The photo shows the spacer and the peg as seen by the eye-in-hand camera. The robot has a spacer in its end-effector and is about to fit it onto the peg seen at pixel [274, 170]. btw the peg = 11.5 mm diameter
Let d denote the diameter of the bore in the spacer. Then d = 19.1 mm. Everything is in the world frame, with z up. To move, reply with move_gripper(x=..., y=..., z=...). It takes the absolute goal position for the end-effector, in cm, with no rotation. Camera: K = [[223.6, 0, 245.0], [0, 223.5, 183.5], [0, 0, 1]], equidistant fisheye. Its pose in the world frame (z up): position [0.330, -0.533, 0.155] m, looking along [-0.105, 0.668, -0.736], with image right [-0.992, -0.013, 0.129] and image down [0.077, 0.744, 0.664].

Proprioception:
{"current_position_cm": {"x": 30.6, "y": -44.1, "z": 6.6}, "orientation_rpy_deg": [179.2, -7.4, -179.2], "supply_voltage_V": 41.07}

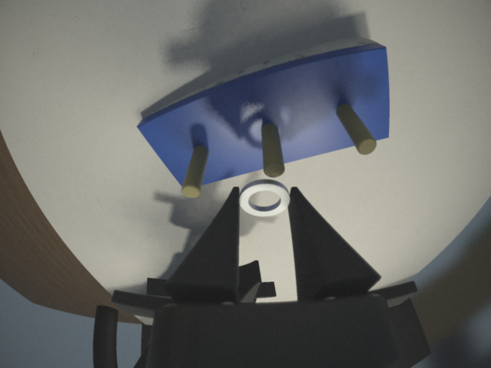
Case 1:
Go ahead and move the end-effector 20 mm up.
move_gripper(x=30.6, y=-44.1, z=8.6)
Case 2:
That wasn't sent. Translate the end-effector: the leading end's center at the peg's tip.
move_gripper(x=30.2, y=-46.1, z=6.8)
